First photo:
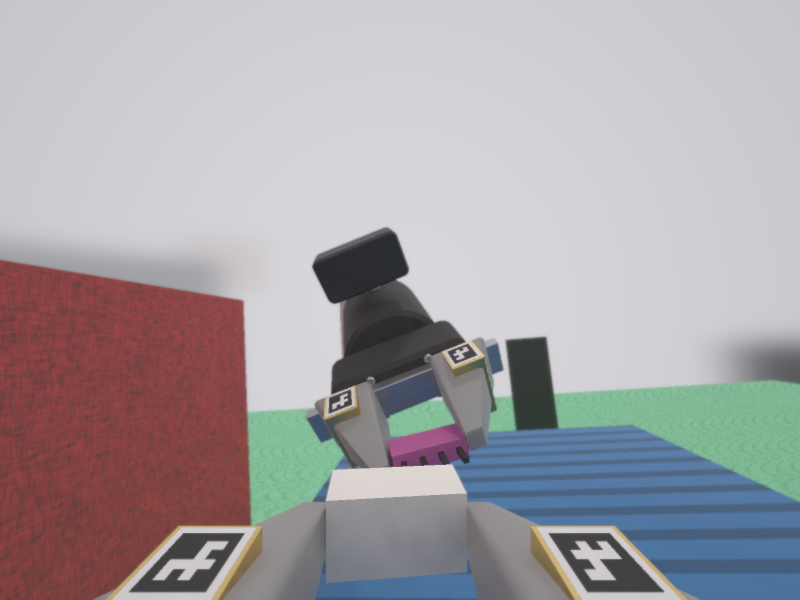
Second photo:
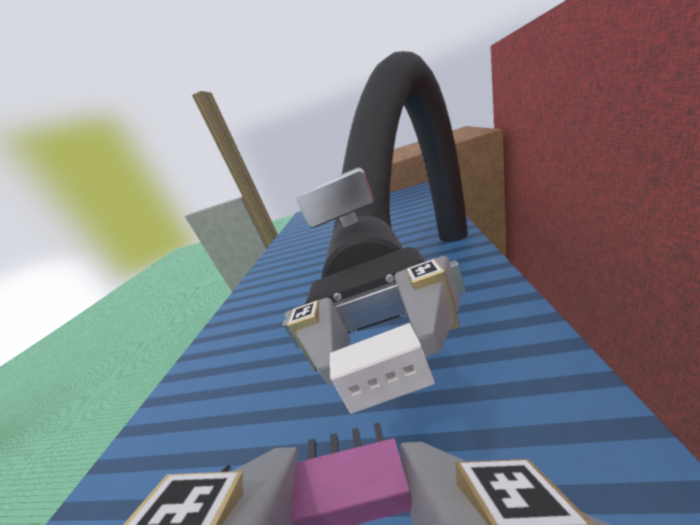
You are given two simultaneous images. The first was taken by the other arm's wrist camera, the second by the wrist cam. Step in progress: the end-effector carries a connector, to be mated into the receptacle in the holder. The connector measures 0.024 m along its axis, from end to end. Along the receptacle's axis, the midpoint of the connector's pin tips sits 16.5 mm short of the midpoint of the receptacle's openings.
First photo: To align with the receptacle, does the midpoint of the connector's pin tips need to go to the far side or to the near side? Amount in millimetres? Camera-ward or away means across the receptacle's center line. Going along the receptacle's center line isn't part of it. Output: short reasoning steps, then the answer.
The first photo: leading end at (437, 468), receptacle at (394, 495)
The second photo: leading end at (344, 433), receptacle at (382, 380)
Let g be the gap along the axis, d the offset away from the first photo's camera, and s the offset to the right in the first photo
s ≈ 17.3 mm
In the first photo it looks 6.5 mm out along the axis: 0.54 g - 0.83 d + 0.11 s = 6.5
In the second photo it looks 14.2 mm out along the axis: 0.71 g + 0.7 d - 0.07 s = 14.2
Solving: g = 16.6 mm, d = 5.2 mm
So: Near side, 5.2 mm
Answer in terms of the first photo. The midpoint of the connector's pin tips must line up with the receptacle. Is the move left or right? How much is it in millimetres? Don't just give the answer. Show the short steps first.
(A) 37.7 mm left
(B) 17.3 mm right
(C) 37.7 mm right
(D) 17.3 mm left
Leading end at (437, 468), receptacle at (394, 495)
Gap along the axis ≈ 16.5 mm
Pushed straight in, it lands at (448, 495)
Its miss has a component of 52.2 px right
Scale that way ≈ 3.02 px/mm
Offset = 52.2 / 3.02 = 17.3 mm
So: D
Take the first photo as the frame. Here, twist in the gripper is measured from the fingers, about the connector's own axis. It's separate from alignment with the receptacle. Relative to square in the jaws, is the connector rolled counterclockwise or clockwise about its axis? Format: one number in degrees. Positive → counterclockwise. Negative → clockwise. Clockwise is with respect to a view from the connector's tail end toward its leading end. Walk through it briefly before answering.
Across its leading end, its midline runs from (404, 477) to (469, 459)
Square in the fingers, that would run from (406, 482) to (467, 454)
So it's rolled about 10° counterclockwise
So: 10
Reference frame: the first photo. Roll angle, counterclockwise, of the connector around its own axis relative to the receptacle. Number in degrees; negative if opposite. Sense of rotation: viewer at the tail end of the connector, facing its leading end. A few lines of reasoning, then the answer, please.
Across its leading end, its midline runs from (404, 477) to (469, 459)
Matched to the receptacle, that would run from (404, 470) to (470, 465)
So it's rolled about 11° clockwise
So: -11
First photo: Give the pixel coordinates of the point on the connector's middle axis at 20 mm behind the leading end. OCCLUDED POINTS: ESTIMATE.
(425, 444)
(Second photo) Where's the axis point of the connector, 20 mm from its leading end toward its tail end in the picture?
(351, 497)
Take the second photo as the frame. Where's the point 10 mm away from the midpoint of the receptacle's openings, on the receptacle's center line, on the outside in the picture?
(387, 400)
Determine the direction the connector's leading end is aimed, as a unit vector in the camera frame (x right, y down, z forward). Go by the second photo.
[-0.11, -0.34, 0.93]
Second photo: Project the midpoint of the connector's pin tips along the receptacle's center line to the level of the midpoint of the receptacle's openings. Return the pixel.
(342, 396)
